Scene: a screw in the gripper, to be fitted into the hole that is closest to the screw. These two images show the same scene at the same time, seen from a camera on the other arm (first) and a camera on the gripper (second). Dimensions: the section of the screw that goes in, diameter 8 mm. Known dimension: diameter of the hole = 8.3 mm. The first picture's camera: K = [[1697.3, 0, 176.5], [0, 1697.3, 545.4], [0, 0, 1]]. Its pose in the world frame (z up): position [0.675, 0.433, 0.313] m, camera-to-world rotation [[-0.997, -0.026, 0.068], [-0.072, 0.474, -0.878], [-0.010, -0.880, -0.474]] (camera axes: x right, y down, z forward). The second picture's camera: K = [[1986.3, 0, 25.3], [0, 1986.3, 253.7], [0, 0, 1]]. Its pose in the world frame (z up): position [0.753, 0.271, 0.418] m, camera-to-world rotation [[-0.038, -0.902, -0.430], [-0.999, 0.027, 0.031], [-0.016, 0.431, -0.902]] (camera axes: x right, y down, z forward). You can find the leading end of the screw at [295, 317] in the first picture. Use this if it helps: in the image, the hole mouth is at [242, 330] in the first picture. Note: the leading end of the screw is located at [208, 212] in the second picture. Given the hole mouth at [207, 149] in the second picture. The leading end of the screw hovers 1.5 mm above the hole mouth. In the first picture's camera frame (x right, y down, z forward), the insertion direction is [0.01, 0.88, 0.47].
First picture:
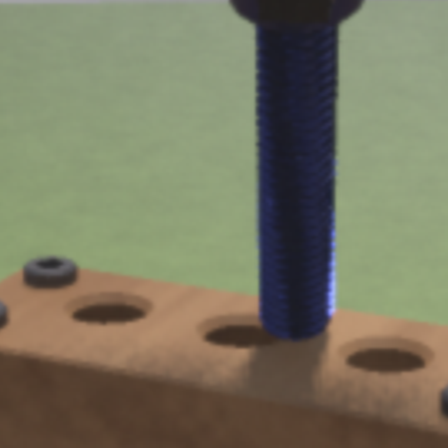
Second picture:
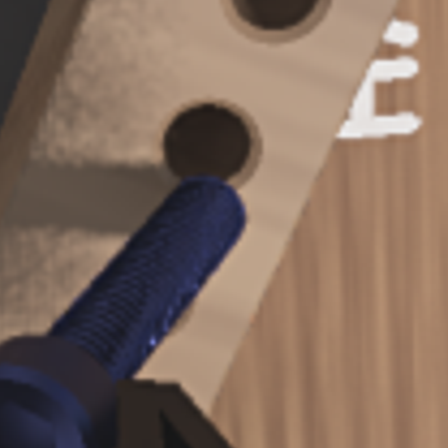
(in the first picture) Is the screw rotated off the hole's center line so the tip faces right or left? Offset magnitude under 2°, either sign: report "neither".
neither

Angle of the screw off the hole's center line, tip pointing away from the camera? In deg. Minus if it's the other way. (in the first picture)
22

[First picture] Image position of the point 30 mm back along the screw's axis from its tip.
[296, 80]

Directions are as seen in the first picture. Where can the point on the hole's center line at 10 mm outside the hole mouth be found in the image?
[243, 241]

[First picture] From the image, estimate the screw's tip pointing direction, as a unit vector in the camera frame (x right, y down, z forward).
[0.05, 0.64, 0.77]

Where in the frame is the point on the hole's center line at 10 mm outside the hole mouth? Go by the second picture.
[214, 192]

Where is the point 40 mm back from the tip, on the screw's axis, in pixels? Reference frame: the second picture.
[45, 409]

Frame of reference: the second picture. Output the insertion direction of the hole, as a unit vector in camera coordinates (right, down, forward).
[0.02, -0.43, 0.90]

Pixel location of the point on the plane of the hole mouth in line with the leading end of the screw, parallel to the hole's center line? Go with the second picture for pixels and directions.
[207, 205]

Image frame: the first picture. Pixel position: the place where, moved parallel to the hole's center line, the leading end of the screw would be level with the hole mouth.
[295, 331]
